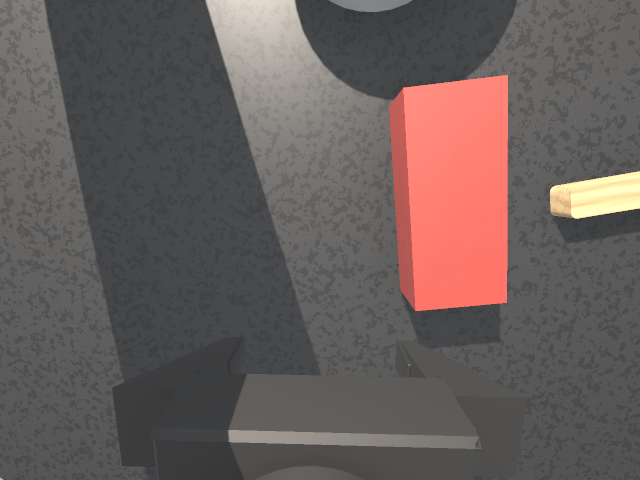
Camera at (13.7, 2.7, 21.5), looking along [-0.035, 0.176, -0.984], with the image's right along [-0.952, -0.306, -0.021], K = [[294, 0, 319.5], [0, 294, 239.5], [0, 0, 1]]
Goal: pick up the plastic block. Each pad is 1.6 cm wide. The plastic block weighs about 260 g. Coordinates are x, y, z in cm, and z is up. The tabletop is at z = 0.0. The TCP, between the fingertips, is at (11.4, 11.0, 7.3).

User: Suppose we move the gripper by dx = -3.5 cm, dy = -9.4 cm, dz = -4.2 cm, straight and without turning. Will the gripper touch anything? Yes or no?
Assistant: Yes
